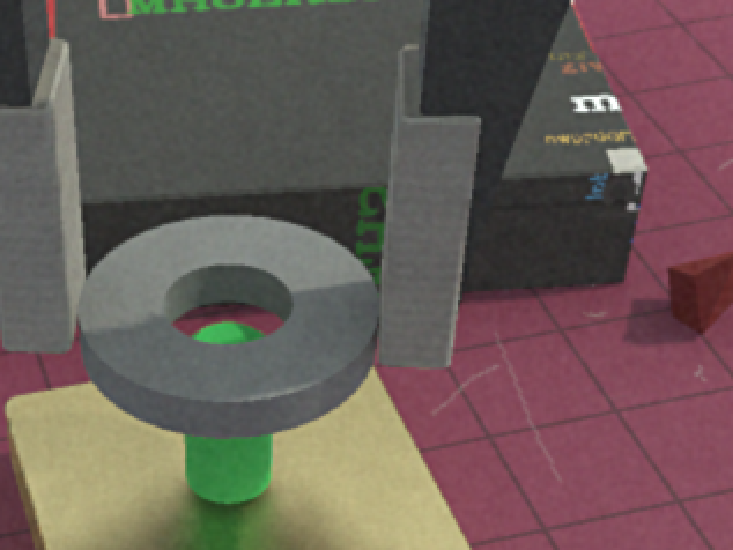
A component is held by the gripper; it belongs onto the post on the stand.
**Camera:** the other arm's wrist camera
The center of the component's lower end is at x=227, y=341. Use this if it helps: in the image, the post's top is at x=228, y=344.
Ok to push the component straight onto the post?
Yes. It's lined up and straight, so guide it straight on.
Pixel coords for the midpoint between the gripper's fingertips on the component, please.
x=227, y=321
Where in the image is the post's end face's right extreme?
x=264, y=344
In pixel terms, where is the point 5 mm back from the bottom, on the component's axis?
x=227, y=313
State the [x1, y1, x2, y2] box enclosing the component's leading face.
[81, 253, 376, 439]
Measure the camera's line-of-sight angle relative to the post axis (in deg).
50.9
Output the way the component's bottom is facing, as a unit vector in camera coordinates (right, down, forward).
[0.05, 0.69, 0.72]
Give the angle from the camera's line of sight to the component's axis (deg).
51.1
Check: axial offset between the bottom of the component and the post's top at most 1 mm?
yes
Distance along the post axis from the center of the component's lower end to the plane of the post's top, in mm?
0.1 mm
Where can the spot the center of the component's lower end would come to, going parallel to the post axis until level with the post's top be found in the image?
x=227, y=341
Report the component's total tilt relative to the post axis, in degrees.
0.0
